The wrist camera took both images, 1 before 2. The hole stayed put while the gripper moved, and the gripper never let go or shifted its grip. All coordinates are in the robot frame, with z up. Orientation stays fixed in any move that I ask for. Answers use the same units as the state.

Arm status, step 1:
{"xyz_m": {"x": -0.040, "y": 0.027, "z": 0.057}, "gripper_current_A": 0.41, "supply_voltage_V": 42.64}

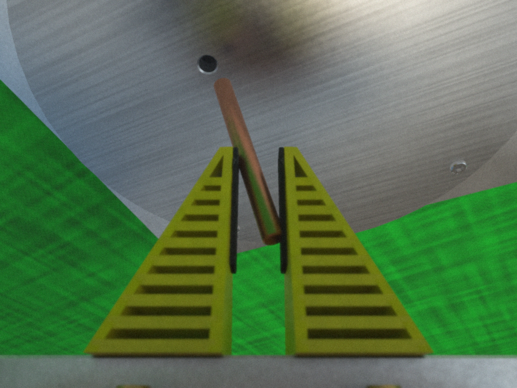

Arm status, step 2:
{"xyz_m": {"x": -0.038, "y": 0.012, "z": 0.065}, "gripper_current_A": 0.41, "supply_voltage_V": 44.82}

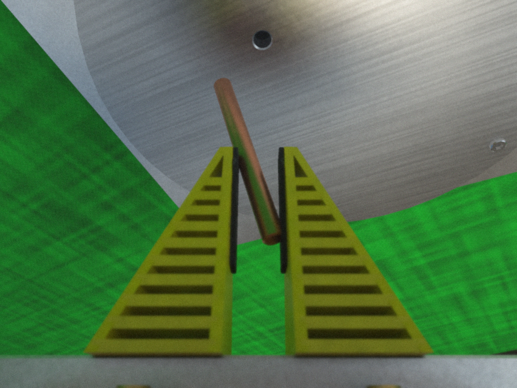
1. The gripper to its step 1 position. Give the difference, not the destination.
{"x": -0.002, "y": 0.015, "z": -0.008}
